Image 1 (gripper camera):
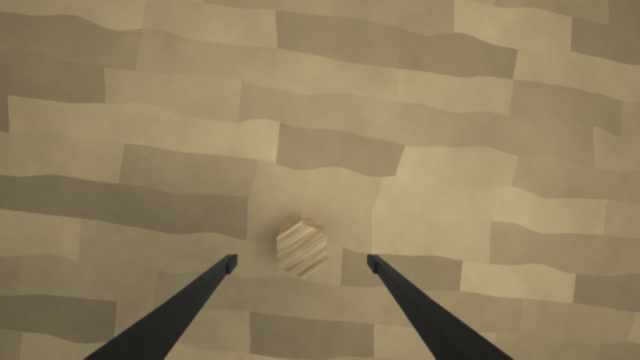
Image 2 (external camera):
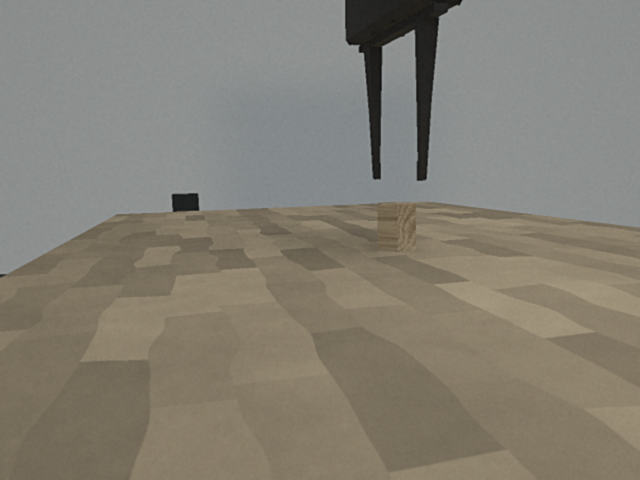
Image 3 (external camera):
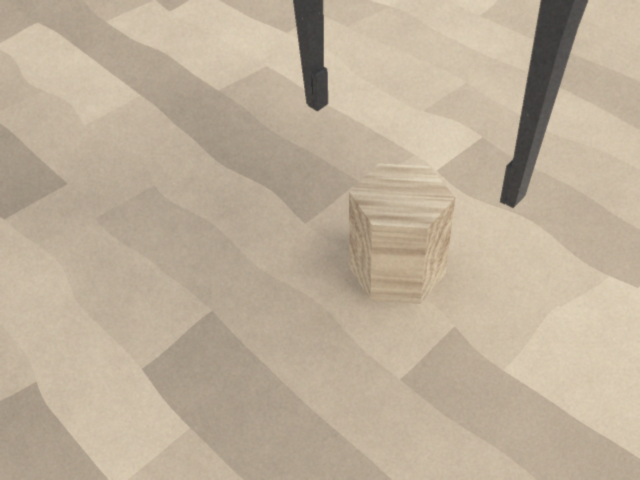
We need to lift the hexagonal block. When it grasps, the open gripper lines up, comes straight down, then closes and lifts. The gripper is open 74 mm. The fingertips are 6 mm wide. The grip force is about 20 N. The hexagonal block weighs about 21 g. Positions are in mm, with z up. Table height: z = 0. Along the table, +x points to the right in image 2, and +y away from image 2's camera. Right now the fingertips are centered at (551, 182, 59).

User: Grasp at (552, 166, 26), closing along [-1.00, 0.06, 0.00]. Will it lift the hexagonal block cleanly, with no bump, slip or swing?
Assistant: No.
